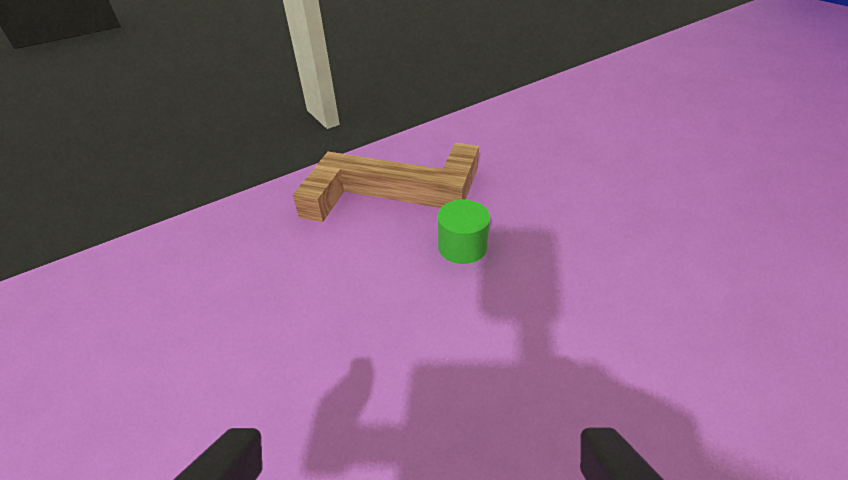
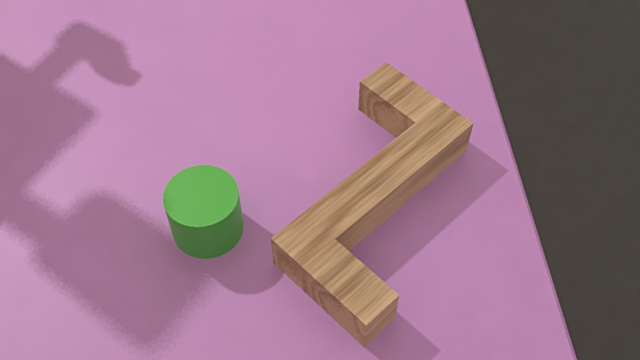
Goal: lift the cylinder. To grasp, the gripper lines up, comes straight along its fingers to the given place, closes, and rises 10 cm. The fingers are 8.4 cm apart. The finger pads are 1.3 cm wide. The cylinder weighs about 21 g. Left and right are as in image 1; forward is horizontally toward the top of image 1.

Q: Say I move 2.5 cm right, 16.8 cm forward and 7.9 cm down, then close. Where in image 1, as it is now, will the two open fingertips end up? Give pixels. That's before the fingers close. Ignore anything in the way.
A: (399, 237) and (530, 235)

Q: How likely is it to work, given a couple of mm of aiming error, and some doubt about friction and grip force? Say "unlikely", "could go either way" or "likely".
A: likely
